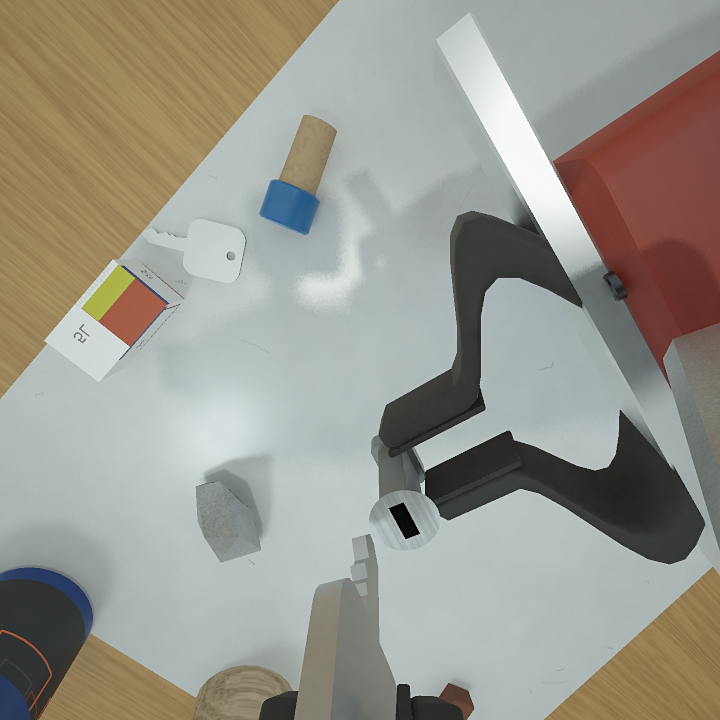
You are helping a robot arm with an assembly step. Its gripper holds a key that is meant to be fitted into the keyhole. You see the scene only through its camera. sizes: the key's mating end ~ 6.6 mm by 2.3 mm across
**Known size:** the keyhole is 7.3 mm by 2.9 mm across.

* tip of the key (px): (365, 540)
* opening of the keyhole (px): (404, 520)
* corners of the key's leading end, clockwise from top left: (356, 537), (370, 533), (373, 543), (360, 546)
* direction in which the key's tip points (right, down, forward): [0.03, -0.30, 0.95]
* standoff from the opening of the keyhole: 5 mm
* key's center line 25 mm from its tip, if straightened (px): (362, 686)
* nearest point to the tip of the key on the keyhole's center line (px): (406, 540)
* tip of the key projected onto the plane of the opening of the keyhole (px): (365, 520)
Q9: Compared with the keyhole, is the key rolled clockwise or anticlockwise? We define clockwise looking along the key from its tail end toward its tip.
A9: clockwise
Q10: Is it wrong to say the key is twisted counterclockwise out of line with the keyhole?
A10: Yes
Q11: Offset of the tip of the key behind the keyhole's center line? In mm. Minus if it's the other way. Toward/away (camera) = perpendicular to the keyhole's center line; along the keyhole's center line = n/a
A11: 0
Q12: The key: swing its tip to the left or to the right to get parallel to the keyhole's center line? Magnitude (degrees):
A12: 0°
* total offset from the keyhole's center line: 7 mm
